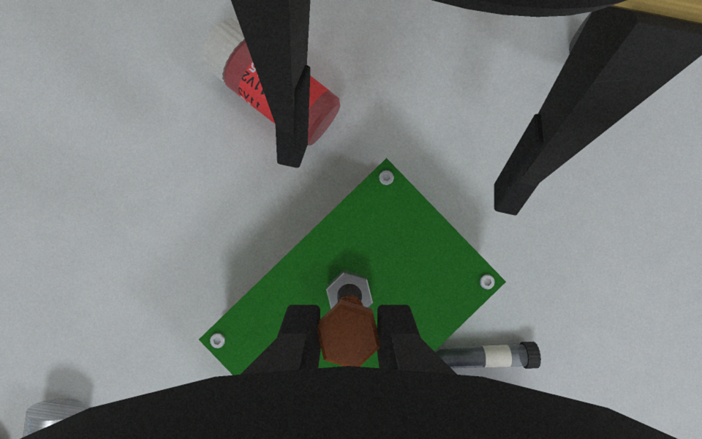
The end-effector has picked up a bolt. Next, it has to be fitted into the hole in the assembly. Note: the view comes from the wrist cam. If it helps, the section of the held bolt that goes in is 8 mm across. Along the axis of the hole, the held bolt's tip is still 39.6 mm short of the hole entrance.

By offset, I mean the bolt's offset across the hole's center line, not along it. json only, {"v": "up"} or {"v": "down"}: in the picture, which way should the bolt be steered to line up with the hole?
{"v": "down"}

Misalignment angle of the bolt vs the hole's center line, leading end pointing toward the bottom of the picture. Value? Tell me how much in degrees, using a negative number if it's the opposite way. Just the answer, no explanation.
0

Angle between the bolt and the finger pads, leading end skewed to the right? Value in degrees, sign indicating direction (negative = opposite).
+1
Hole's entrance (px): (349, 296)
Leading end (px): (349, 309)
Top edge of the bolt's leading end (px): (349, 295)
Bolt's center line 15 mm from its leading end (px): (349, 322)
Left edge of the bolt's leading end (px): (335, 309)
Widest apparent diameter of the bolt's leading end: 28 px
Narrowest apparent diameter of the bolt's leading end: 28 px
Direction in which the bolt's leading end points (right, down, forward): [0.01, 0.00, 1.00]
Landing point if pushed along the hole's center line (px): (349, 286)
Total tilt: 1°
